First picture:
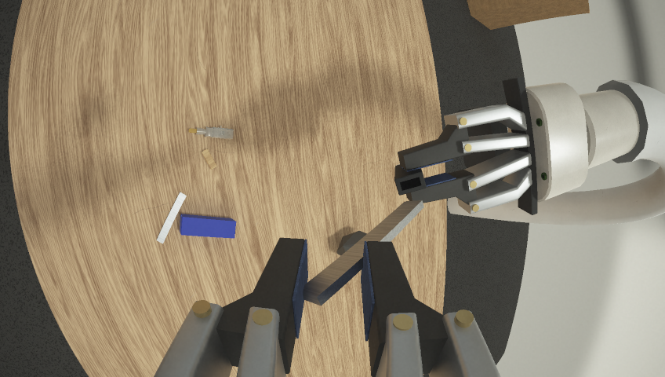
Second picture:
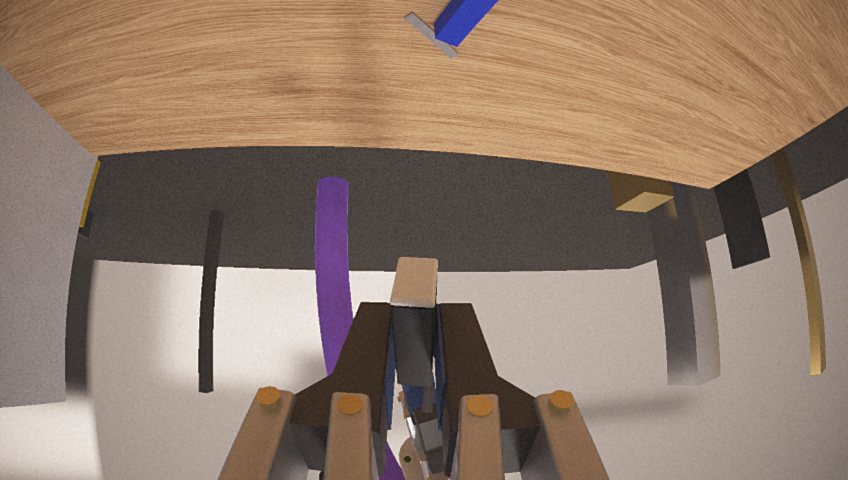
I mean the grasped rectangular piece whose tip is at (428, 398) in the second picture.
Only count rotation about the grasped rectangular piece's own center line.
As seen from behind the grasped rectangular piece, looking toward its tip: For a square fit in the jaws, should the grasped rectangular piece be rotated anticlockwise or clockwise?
clockwise
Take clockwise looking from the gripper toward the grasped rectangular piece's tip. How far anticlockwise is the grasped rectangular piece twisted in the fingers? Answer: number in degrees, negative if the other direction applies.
27
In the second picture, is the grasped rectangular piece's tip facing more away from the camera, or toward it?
toward
